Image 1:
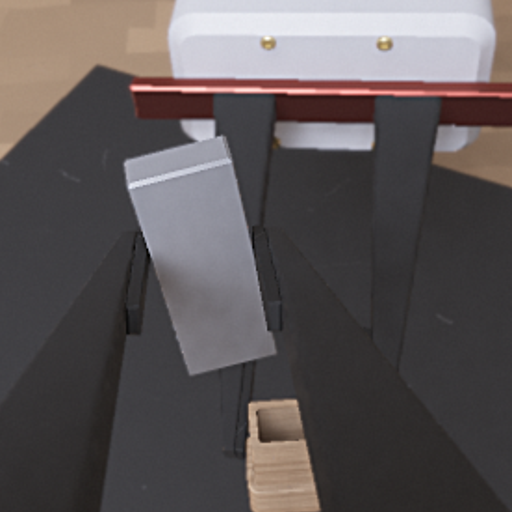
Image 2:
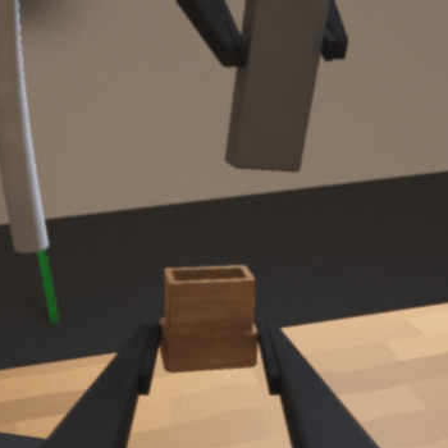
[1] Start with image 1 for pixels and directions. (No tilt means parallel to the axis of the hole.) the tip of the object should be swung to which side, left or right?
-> left

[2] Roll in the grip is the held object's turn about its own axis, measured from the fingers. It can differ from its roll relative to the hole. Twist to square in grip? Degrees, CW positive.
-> +8°

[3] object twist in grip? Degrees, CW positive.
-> -8°

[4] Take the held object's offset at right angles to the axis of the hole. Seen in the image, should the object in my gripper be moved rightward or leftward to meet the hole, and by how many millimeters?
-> Rightward, 13 mm

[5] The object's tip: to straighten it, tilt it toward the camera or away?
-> Away, by 2°.

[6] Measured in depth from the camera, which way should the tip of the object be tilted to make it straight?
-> Away from the camera

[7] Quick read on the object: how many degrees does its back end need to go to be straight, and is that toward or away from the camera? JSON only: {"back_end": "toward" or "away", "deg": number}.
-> {"back_end": "toward", "deg": 2}

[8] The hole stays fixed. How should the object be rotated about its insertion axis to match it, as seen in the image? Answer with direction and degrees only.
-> clockwise 8 degrees

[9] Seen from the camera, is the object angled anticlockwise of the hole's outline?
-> Yes

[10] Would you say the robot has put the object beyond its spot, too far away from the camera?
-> No

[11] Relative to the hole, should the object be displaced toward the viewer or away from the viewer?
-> Away from the viewer
